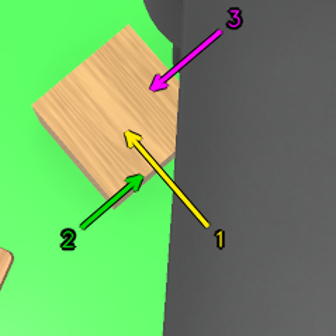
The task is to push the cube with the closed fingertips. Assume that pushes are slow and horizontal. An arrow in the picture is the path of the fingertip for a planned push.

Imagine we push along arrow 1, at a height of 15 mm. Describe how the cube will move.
It slides along with almost no turn.
